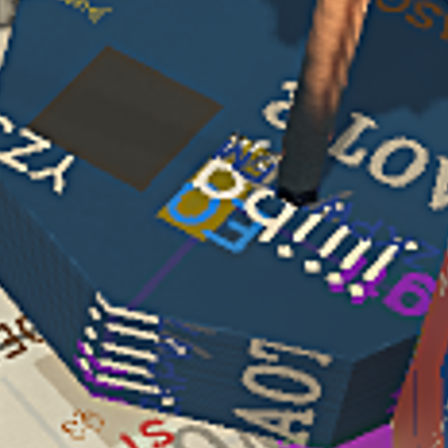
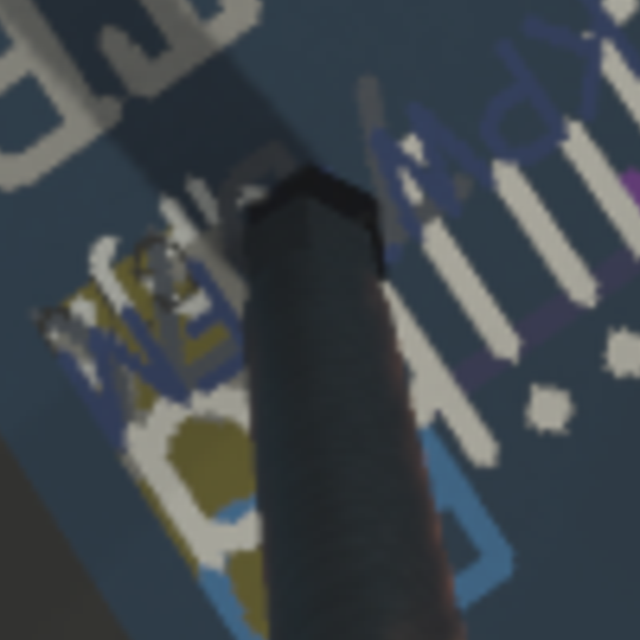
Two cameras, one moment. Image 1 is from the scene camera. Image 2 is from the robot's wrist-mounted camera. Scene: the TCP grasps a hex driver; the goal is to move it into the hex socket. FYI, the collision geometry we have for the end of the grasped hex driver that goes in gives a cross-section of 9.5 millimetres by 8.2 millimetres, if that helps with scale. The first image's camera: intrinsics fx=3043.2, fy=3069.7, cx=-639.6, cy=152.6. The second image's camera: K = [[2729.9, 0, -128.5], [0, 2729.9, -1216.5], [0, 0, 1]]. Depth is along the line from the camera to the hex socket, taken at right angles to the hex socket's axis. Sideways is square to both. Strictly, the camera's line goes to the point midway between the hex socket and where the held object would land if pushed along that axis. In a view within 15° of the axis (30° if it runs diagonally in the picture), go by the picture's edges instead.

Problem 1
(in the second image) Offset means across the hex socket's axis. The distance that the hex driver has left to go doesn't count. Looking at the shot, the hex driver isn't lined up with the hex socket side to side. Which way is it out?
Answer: Left
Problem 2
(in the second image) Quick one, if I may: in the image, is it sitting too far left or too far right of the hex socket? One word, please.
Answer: left
